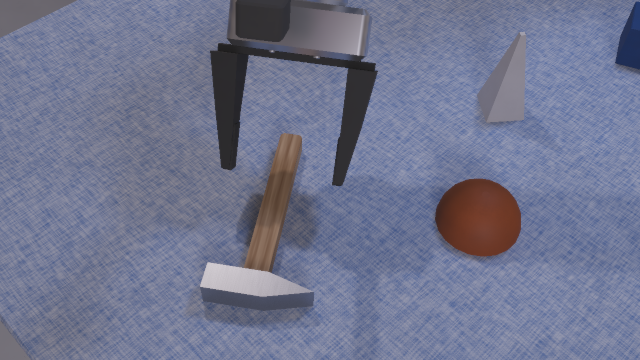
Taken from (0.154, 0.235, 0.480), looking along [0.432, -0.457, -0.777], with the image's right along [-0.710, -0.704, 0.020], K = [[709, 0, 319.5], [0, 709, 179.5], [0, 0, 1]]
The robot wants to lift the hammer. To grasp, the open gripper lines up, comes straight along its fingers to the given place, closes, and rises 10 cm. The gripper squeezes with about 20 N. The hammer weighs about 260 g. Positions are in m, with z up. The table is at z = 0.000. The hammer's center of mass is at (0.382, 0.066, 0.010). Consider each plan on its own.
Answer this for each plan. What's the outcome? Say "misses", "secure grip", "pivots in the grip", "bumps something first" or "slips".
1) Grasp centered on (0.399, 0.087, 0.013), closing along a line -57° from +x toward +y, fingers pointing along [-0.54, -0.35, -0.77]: secure grip
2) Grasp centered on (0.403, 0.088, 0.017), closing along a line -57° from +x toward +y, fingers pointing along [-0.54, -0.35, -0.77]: secure grip
